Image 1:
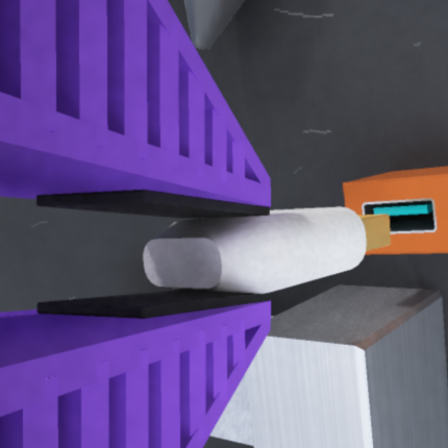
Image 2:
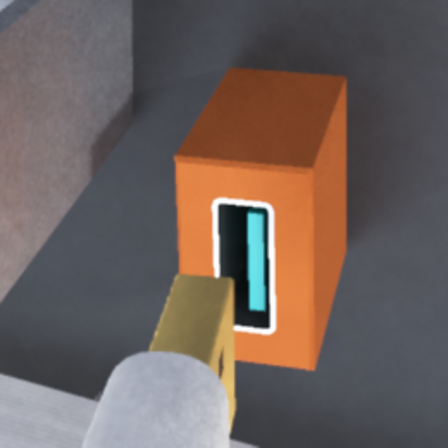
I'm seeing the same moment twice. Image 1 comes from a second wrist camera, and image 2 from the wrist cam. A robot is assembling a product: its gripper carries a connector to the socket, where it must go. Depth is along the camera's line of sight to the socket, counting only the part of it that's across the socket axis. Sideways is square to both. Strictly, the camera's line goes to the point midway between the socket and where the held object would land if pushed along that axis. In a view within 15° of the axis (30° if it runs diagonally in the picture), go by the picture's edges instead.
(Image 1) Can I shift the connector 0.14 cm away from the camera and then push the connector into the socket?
Not yet. That move goes the wrong way. Tilt the connector's tail end 5 deg down in the image, pivoting on its tip. Move the connector 0.14 cm toward the camera. Then guide it straight in.
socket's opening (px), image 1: (398, 216)
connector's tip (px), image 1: (354, 230)
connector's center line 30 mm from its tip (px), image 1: (218, 255)
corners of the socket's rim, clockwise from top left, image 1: (363, 204), (432, 200), (435, 230), (366, 232)
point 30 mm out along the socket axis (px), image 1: (294, 256)
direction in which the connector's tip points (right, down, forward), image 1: [0.55, -0.13, 0.82]
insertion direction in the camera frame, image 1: [0.54, -0.22, 0.81]
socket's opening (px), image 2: (244, 266)
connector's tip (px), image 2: (206, 342)
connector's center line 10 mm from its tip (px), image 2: (177, 439)
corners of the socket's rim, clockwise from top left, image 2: (216, 201), (269, 206), (271, 330), (220, 324)
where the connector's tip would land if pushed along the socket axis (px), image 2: (244, 252)
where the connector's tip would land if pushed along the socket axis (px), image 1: (390, 217)
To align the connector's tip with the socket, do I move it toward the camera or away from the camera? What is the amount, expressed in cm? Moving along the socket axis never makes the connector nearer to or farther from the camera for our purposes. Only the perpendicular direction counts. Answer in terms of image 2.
away, 0.13 cm
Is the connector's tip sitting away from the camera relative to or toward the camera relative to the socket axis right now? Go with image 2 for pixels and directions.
toward
